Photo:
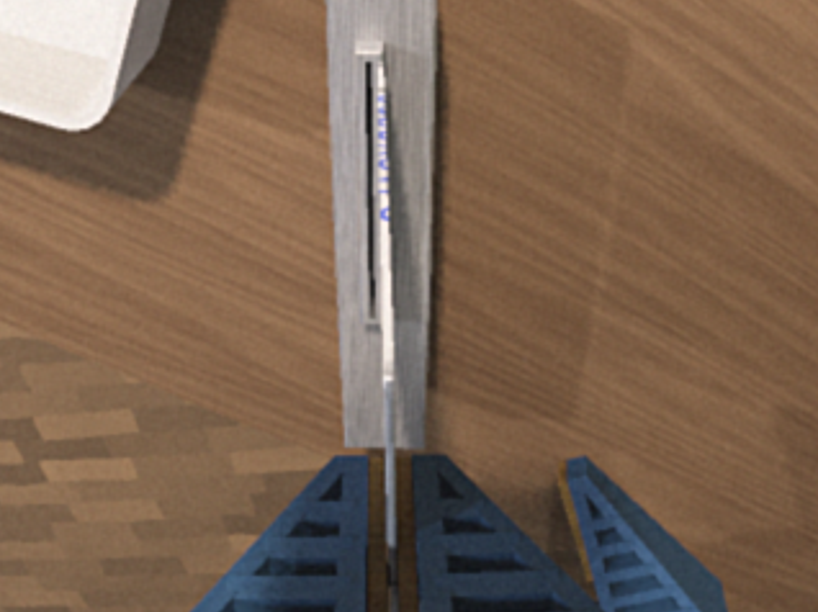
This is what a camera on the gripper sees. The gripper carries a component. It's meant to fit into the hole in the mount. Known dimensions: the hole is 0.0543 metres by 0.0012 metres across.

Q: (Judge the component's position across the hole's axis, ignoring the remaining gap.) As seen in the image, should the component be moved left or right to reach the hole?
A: Left

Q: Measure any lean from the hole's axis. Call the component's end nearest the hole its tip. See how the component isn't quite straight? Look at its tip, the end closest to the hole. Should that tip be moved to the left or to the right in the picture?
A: Right

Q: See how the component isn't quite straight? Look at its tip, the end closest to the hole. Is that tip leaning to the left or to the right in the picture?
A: Left
